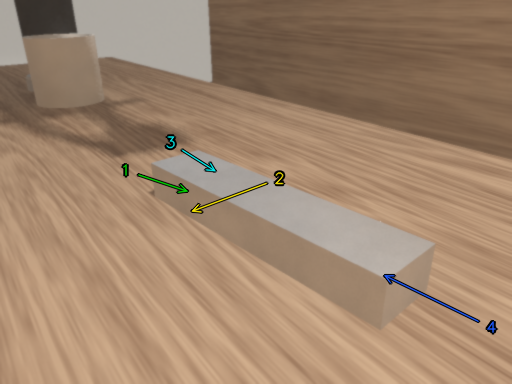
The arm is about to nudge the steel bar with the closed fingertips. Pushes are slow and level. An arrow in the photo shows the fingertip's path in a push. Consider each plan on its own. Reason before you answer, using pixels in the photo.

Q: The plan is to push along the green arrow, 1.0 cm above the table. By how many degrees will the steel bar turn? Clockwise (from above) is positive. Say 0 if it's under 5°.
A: Center of mass: [263, 214]
Path: [138, 174] to [186, 191]
Looking along the push, its line passes 0.1 cm left of the center of mass.
That leaves almost no lever to turn it.
Answer: 0

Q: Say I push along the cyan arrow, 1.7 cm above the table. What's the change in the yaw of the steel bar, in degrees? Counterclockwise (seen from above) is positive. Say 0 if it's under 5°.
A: Center of mass: [263, 214]
Path: [182, 150] to [214, 170]
Looking along the push, its line passes 0.3 cm left of the center of mass.
That leaves almost no lever to turn it.
Answer: 0

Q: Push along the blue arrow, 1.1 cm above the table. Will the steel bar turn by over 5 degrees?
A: Center of mass: [263, 214]
Path: [478, 321] to [385, 275]
The line of the push goes through the center of mass.
That leaves almost no lever to turn it.
Answer: No.
